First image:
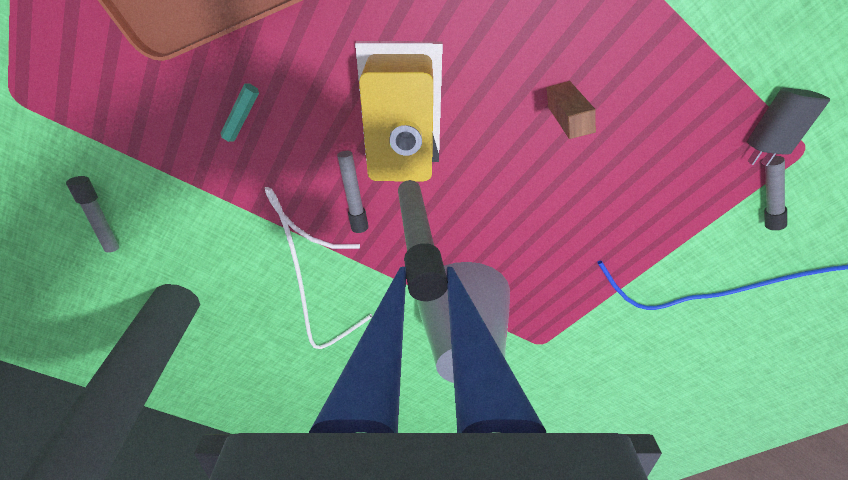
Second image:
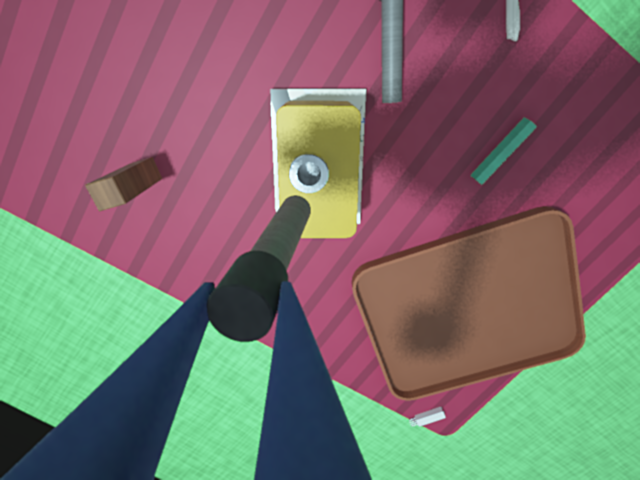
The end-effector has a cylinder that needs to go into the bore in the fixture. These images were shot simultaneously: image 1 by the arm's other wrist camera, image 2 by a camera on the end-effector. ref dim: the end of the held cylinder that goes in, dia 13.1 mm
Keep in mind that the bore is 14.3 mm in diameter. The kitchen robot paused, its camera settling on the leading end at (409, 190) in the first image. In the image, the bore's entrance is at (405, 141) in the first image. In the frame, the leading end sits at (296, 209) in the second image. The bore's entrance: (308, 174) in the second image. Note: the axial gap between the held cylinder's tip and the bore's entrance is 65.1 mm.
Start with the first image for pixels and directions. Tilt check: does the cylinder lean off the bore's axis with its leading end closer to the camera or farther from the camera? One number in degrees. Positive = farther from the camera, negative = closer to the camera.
1.2
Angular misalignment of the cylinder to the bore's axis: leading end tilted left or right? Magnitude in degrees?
Left, 7.3°
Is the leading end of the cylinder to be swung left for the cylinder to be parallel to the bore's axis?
No
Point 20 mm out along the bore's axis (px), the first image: (404, 154)
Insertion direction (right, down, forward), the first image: [0.00, -0.62, 0.78]
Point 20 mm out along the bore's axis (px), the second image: (308, 183)
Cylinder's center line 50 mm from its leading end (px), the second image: (268, 261)
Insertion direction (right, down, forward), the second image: [-0.01, -0.39, 0.92]
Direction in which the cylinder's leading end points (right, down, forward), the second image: [0.12, -0.40, 0.91]
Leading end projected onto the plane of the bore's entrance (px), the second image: (301, 174)
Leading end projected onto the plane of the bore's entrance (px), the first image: (411, 141)
